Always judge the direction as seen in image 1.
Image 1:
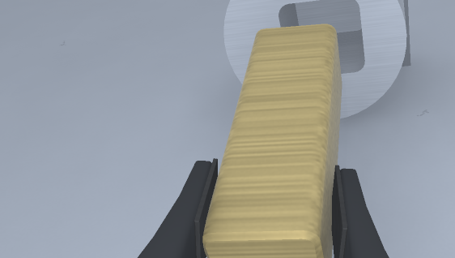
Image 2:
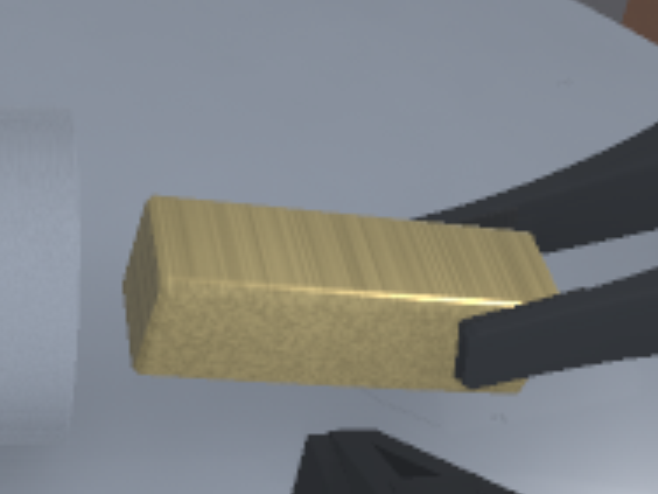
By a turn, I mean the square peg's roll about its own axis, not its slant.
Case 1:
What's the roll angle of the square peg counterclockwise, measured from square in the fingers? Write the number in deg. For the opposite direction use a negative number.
11

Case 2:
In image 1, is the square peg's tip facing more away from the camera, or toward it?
away

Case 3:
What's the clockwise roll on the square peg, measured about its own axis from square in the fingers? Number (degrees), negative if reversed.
-11
